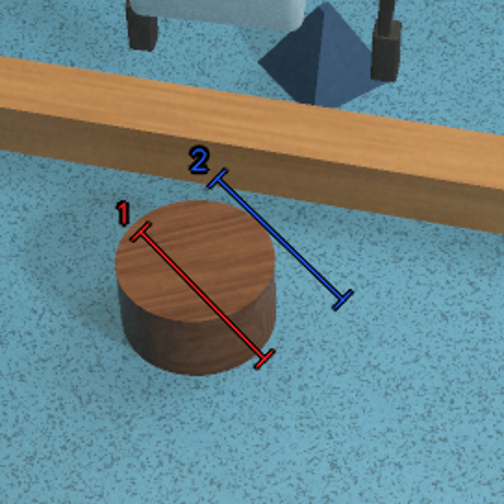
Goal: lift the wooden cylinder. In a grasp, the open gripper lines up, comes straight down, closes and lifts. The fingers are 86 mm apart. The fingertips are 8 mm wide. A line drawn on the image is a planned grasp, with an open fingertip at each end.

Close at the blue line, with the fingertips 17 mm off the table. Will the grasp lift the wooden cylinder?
No
